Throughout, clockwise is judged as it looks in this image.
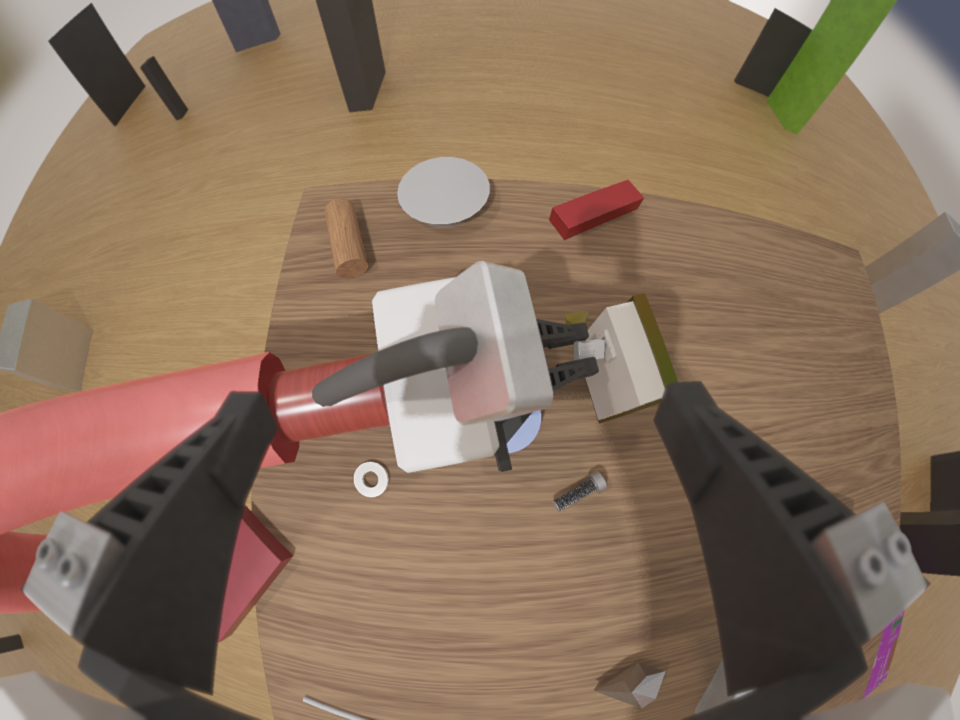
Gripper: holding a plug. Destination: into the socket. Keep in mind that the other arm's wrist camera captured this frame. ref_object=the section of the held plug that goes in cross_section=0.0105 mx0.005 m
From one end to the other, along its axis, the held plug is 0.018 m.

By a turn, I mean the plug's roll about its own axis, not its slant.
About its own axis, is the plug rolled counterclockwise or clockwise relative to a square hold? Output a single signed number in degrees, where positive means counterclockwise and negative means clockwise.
-29
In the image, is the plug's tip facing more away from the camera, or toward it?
Away
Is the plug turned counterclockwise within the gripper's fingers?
No
